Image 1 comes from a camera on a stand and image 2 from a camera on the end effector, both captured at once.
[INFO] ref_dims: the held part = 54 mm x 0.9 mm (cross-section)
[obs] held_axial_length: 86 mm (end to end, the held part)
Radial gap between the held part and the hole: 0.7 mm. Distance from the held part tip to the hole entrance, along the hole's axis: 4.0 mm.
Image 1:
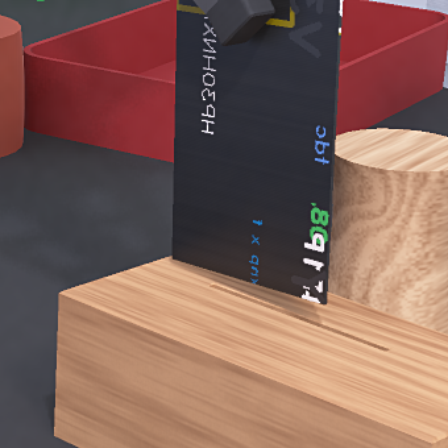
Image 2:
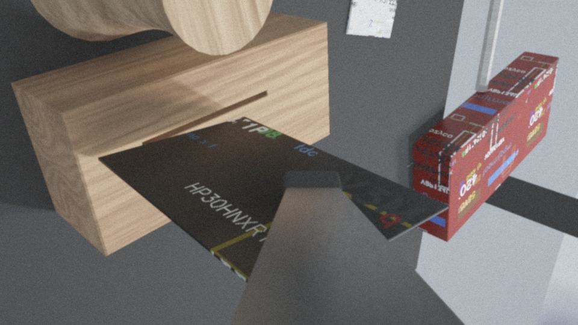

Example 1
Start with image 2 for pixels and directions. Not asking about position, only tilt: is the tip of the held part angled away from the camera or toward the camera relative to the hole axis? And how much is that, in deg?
away, 5°

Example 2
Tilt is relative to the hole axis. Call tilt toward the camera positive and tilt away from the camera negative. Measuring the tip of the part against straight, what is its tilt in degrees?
-5°

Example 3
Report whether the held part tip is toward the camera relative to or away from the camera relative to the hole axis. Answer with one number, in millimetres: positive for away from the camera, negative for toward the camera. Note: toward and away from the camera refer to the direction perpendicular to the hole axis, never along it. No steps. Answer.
-13

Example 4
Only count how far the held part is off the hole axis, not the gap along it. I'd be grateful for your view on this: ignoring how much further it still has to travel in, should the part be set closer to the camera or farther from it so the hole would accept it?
farther

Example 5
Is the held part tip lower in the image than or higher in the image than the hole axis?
lower

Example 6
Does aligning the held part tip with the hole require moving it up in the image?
yes

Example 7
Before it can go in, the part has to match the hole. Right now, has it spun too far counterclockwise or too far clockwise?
clockwise

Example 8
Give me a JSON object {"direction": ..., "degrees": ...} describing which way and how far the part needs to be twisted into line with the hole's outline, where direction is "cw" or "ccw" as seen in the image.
{"direction": "ccw", "degrees": 5}
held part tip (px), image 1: [246, 281]
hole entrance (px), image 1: [296, 315]
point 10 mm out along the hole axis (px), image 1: [299, 277]
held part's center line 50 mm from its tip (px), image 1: [253, 78]
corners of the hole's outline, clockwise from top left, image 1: [208, 285], [214, 283], [390, 348], [384, 350]
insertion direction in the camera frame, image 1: [-0.02, 0.89, 0.45]
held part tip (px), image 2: [177, 136]
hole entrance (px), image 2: [210, 116]
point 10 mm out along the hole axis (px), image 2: [228, 124]
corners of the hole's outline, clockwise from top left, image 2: [142, 142], [266, 90], [267, 95], [144, 148]
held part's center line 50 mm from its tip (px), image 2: [270, 189]
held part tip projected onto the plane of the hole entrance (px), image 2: [171, 132]
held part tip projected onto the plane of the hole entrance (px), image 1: [244, 296]
